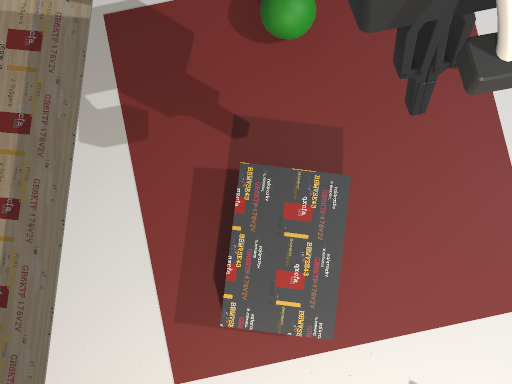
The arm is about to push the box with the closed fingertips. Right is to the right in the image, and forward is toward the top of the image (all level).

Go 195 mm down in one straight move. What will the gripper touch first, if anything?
The table
